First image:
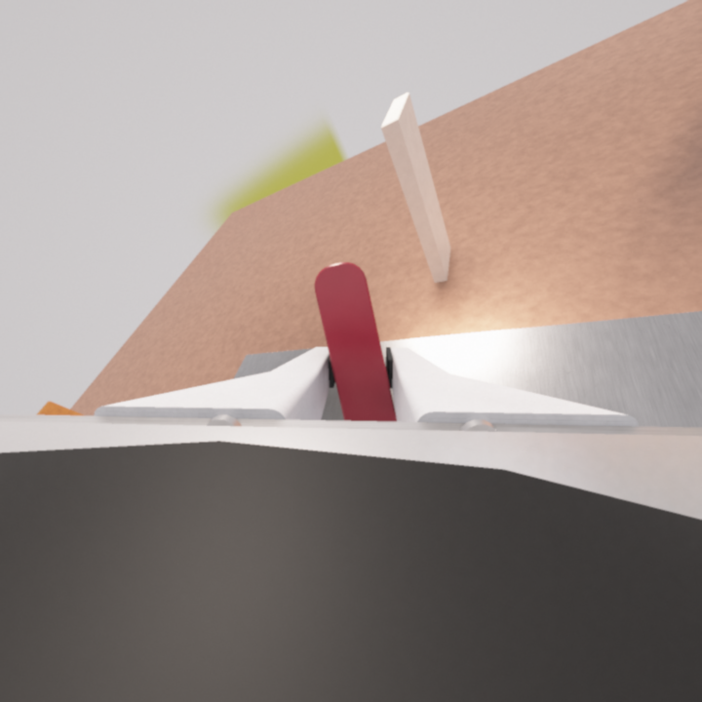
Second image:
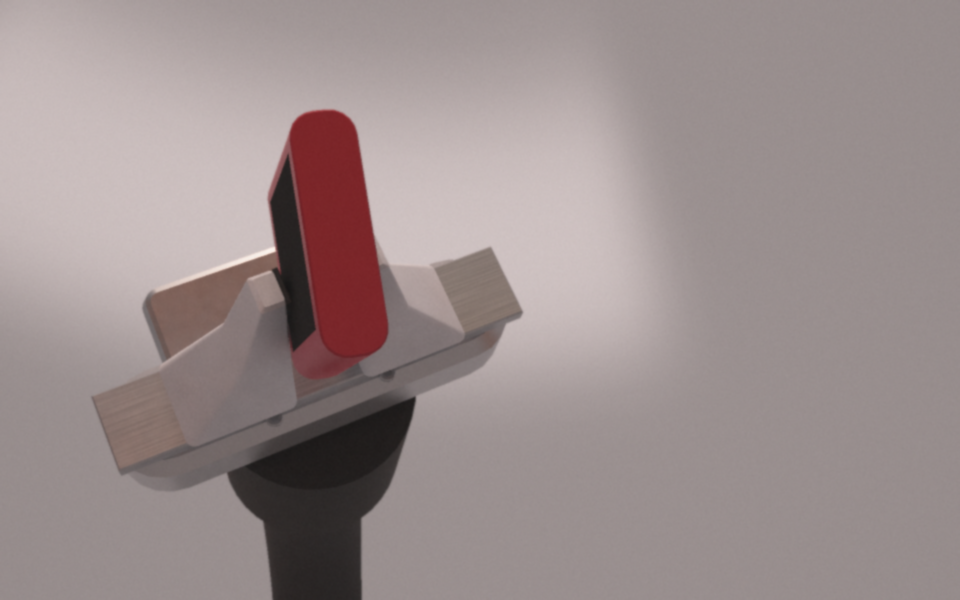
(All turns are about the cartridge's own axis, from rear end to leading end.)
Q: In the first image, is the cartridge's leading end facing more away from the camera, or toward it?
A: away
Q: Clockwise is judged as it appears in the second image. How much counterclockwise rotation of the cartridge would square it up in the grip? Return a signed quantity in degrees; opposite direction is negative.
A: 13
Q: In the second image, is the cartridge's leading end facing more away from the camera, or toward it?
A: toward
